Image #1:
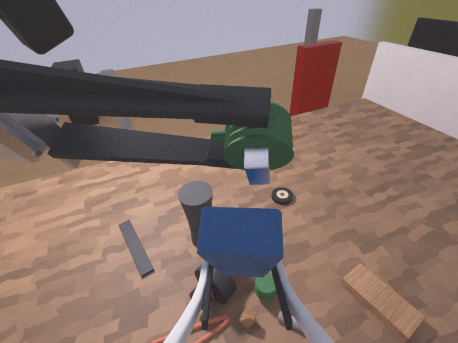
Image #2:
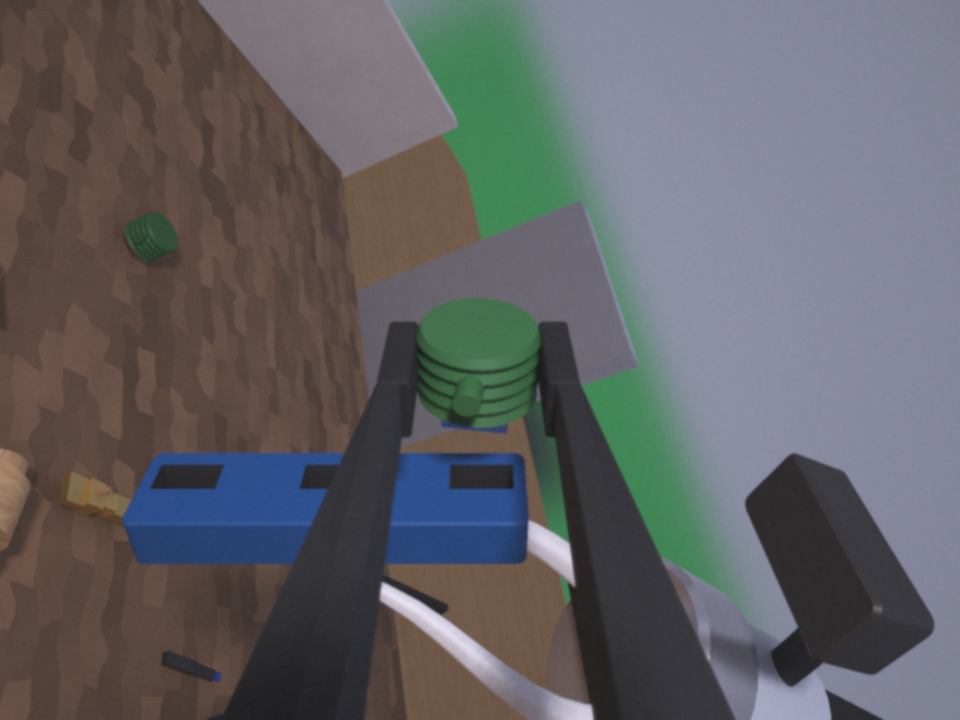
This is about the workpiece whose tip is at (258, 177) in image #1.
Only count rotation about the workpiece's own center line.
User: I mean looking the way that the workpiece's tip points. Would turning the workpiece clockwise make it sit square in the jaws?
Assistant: No
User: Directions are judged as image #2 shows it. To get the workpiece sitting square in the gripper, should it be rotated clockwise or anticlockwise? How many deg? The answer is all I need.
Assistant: 7 degrees anticlockwise
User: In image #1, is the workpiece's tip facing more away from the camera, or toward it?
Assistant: Toward
